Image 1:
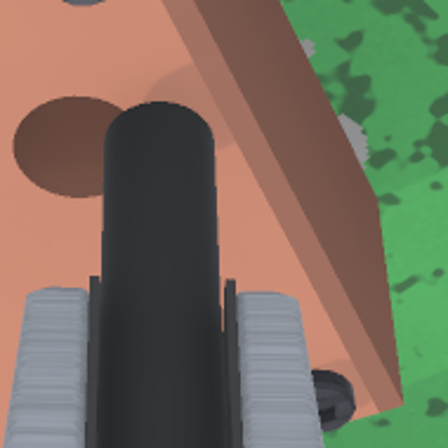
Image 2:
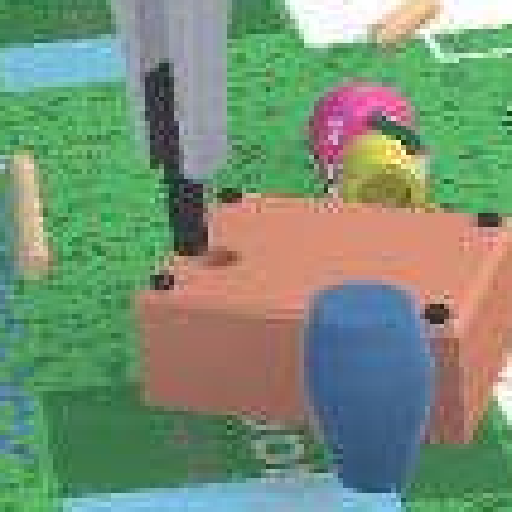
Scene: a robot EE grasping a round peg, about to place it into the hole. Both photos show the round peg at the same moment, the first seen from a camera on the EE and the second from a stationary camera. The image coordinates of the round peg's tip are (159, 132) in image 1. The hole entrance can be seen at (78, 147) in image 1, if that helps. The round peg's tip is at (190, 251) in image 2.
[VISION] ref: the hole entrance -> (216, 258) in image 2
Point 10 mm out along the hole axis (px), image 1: (75, 238)
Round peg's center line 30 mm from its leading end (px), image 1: (161, 435)
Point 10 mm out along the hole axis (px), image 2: (213, 217)
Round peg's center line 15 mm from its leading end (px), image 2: (185, 191)
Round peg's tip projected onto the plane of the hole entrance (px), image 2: (191, 254)
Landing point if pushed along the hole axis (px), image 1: (159, 127)
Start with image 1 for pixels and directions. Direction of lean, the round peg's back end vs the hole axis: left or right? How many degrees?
0 deg
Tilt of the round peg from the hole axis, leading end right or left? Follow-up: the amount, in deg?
0 deg
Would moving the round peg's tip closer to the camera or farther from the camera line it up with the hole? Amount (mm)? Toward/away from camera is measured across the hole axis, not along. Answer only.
Farther, 2.1 mm
